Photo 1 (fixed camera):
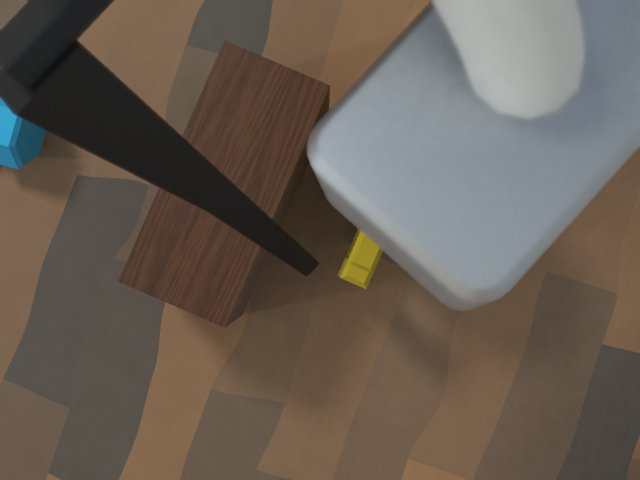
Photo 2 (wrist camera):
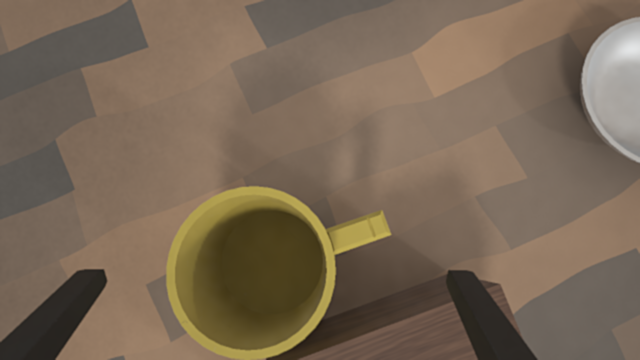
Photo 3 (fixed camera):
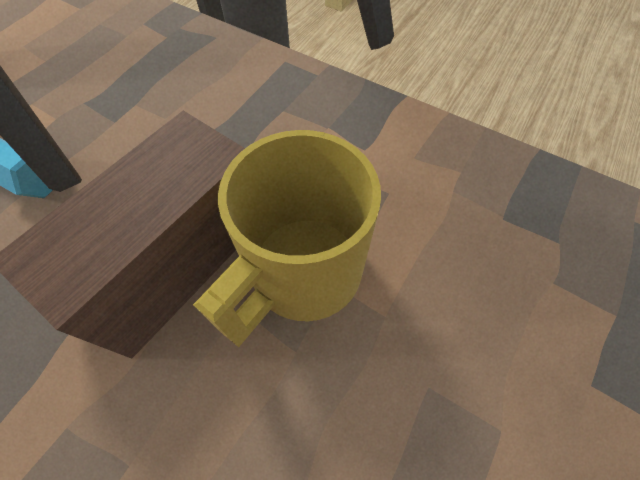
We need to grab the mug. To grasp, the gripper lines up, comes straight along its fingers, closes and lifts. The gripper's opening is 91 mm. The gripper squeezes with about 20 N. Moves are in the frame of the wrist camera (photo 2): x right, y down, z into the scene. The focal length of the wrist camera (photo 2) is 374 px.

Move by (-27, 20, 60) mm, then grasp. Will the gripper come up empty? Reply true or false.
false

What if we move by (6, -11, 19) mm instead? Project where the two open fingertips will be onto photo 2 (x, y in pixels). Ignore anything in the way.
(161, 226) and (446, 227)

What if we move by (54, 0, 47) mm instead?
(313, 244) and (544, 245)

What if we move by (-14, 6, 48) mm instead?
(139, 260) and (370, 261)

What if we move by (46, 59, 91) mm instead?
(298, 345) and (476, 345)
